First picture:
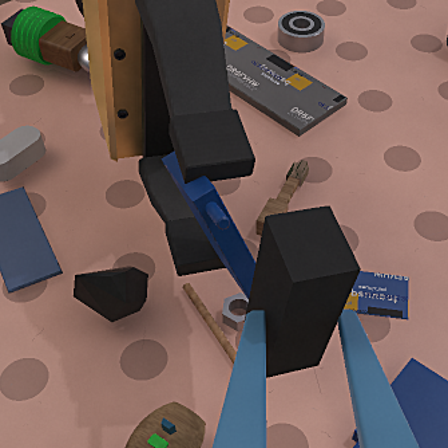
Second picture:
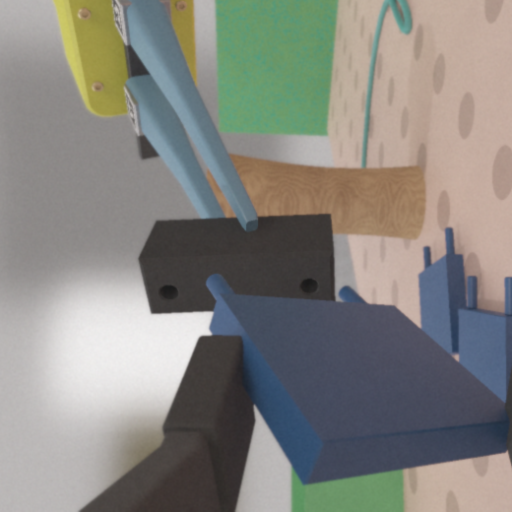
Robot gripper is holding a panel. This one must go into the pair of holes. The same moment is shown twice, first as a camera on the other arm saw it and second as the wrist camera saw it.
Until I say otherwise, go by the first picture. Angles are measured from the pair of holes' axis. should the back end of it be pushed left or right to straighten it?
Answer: right
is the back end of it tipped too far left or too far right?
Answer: left
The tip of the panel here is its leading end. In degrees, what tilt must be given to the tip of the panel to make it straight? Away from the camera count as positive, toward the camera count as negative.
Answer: +25°
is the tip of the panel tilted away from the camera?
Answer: no
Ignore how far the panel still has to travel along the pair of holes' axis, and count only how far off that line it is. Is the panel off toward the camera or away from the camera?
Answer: away from the camera
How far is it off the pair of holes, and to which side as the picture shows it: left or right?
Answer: 11.7 mm to the left
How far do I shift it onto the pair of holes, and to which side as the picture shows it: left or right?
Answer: 11.7 mm to the right
